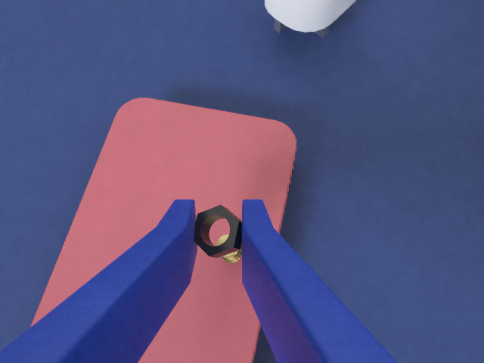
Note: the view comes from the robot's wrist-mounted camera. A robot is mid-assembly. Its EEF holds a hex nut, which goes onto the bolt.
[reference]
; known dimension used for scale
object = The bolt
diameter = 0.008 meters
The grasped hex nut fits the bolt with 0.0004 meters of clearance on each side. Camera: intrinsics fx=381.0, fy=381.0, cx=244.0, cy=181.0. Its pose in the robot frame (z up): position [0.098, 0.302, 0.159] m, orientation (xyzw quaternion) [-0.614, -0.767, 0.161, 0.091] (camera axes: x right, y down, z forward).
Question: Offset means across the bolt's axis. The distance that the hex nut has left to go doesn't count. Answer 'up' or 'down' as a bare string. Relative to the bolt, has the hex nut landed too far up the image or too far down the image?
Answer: up

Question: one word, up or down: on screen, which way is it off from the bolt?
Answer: up

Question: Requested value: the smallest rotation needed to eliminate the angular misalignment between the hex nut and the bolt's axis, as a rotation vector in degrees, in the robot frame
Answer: [-11, -9, 0]

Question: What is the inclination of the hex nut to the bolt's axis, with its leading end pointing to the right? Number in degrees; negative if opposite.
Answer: 13

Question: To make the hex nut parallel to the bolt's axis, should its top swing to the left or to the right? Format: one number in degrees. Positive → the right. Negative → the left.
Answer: 13

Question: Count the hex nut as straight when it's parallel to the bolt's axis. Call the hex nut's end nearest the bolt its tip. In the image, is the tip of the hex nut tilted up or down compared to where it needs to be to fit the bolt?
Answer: up

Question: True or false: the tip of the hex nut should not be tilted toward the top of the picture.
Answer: True

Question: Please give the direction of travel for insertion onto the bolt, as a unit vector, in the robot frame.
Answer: [0.00, 0.00, -1.00]

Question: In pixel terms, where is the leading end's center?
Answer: [223, 233]

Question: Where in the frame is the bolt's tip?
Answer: [227, 245]

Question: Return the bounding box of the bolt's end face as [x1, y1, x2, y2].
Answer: [216, 233, 239, 256]

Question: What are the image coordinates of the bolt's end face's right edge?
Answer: [239, 245]

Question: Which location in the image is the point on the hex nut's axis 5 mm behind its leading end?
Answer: [217, 231]

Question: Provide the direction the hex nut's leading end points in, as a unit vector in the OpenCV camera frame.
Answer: [0.28, 0.25, 0.93]

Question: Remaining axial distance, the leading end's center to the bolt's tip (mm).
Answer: Can't tell exactly from nearly end-on: probably 4 to 18 mm. A look from the side would settle it.

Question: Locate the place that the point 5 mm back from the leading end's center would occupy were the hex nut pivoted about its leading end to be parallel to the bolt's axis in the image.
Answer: [221, 229]

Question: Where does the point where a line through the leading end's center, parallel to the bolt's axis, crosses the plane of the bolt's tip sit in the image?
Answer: [227, 242]

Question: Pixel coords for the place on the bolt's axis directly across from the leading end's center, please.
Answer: [223, 235]
